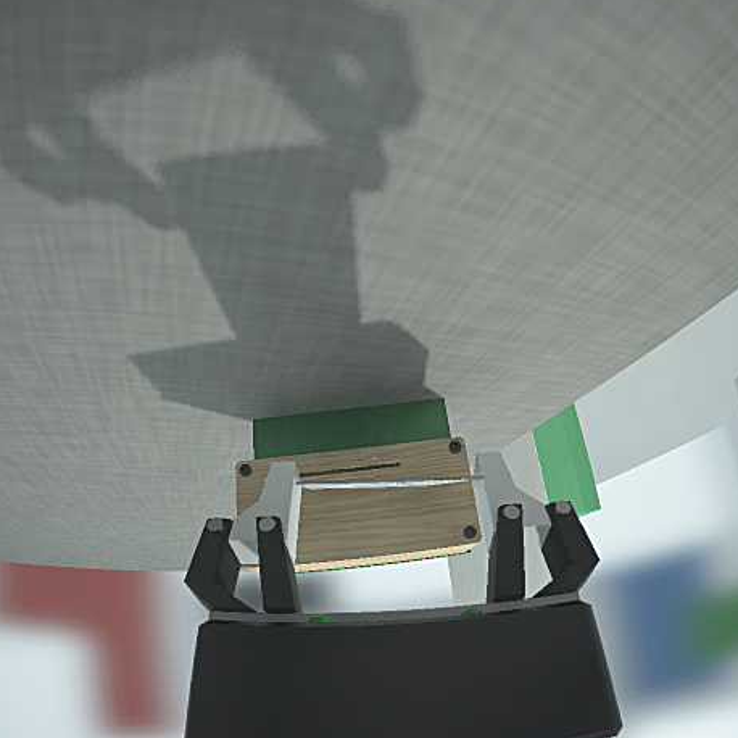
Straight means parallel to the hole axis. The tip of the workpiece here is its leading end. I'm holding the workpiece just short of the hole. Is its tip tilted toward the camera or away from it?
Away from the camera.
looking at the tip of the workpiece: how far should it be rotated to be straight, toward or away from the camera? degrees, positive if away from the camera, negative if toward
-14.5°
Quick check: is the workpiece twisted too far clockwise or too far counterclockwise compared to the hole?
clockwise
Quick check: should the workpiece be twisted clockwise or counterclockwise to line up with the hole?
counterclockwise
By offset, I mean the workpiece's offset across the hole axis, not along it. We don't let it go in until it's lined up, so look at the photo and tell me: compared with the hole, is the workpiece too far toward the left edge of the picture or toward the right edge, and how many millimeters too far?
Toward the right edge, 9 mm
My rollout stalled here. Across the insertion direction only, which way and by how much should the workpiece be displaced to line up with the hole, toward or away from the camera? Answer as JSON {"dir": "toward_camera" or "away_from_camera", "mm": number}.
{"dir": "away_from_camera", "mm": 13}
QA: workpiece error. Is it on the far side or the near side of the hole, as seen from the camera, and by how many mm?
Near side, 13 mm
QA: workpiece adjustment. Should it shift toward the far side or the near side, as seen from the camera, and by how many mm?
Far side, 13 mm
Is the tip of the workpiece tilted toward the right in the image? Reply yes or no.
no
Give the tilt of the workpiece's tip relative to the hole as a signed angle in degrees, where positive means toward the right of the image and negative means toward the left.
-3.4°
